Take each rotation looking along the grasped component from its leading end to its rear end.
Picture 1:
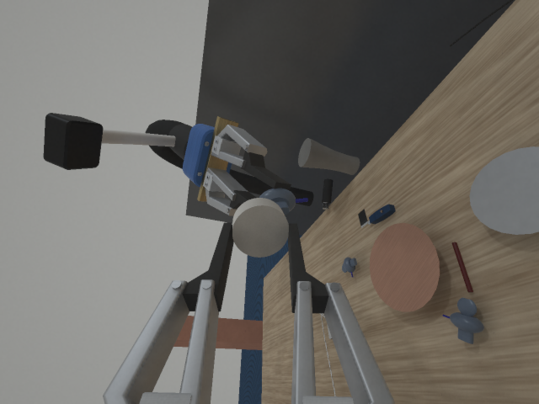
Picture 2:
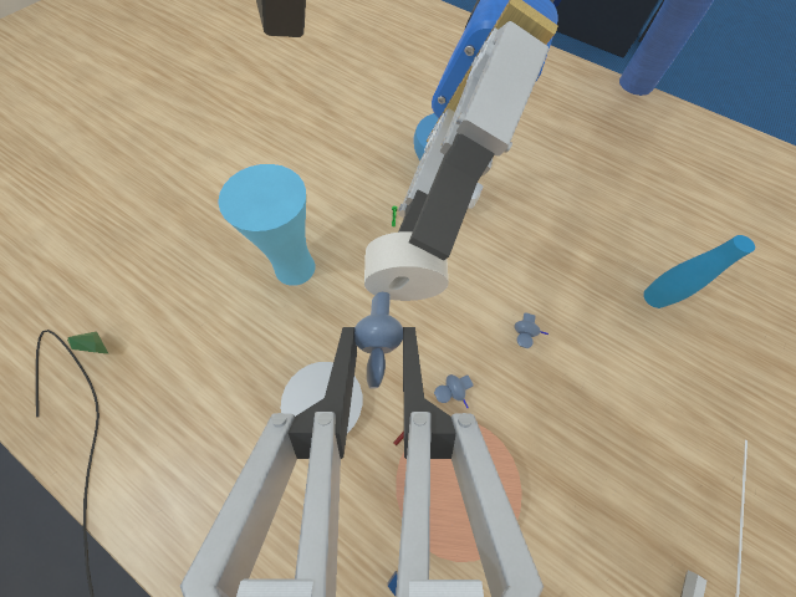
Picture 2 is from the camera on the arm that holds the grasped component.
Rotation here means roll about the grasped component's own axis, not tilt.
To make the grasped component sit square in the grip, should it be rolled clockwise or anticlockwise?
Clockwise
